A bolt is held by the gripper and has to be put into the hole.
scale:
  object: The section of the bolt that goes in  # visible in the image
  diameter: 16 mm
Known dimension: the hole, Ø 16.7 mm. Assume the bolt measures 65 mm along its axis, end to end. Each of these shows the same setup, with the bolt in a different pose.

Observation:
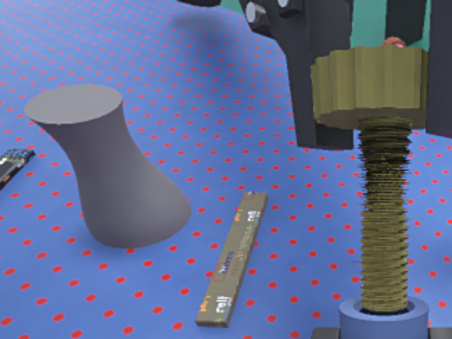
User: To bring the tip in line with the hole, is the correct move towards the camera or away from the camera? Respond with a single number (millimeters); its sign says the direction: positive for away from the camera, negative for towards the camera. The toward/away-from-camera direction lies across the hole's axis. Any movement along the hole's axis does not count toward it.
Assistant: -0.1

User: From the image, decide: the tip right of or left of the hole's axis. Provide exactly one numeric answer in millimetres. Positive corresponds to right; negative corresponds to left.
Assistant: 0.1
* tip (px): [384, 305]
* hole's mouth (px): [384, 305]

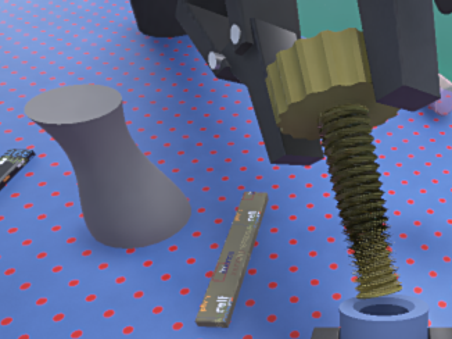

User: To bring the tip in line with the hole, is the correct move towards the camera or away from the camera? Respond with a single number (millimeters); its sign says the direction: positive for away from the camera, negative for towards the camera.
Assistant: 1.4

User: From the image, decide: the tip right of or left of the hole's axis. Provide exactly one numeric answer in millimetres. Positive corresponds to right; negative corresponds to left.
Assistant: -1.4
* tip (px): [379, 294]
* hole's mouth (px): [384, 305]

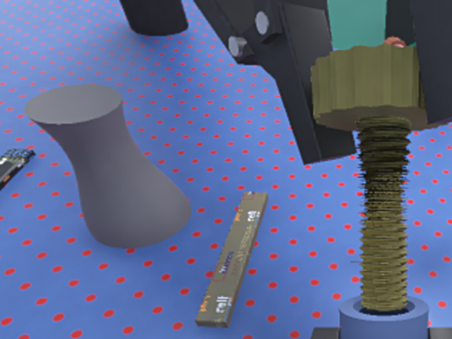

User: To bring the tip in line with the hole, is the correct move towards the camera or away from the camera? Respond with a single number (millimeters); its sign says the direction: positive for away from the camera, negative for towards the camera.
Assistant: -0.2

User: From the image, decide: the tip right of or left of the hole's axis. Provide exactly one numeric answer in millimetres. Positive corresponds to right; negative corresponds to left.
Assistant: 0.0
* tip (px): [384, 304]
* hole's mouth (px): [384, 305]

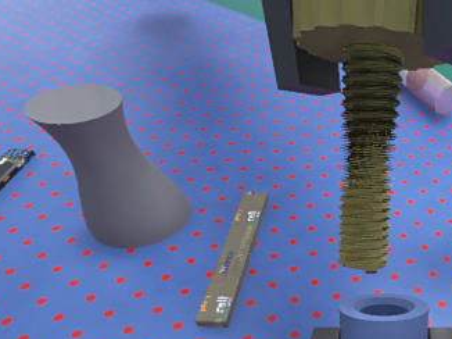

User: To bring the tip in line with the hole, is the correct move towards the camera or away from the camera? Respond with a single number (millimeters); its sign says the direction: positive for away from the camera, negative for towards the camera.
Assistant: 2.1

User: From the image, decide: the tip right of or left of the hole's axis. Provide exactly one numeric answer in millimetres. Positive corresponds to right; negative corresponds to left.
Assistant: -6.8
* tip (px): [362, 263]
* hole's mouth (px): [384, 305]

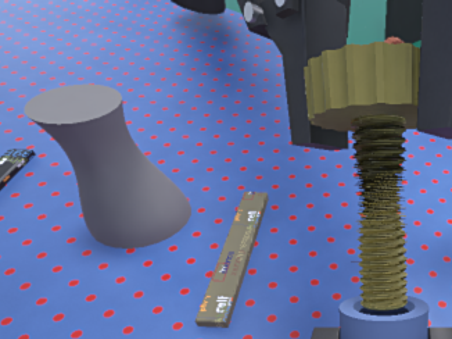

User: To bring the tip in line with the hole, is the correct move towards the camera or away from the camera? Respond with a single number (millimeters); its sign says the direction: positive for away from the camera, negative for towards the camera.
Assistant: 0.2

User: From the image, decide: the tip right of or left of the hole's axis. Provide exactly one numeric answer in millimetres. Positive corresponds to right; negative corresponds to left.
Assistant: 0.0
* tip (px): [384, 304]
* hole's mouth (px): [384, 305]

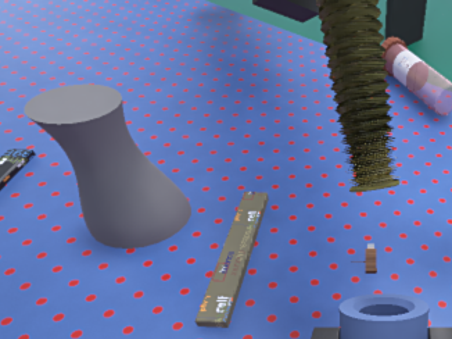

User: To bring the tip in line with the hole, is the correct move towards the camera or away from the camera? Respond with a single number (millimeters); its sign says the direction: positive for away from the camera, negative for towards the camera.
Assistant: -2.0

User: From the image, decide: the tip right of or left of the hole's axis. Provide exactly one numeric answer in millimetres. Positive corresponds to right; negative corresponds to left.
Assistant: -2.7
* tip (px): [375, 188]
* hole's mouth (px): [384, 305]

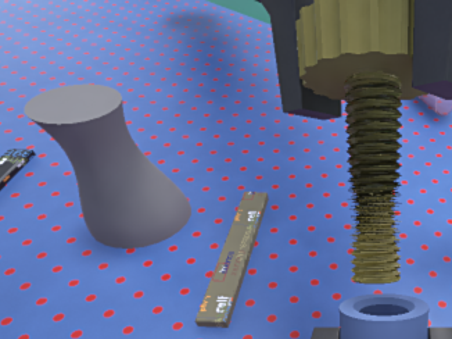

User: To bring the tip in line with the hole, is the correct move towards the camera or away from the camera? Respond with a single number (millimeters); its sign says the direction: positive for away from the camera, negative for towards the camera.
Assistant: 3.1

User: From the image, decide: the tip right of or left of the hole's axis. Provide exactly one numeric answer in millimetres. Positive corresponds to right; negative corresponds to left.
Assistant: -2.5
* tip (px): [376, 280]
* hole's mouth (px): [384, 305]

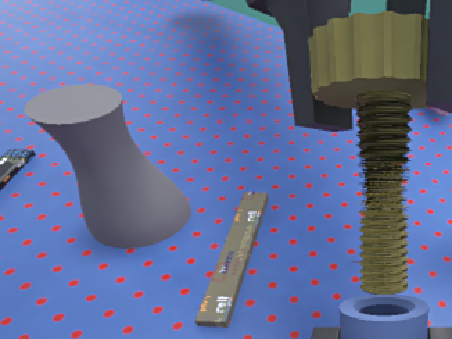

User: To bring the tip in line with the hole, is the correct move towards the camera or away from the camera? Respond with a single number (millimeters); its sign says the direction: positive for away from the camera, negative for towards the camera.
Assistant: 0.0

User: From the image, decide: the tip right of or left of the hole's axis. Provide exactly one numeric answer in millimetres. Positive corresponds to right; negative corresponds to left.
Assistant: 0.0
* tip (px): [384, 288]
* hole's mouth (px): [384, 305]
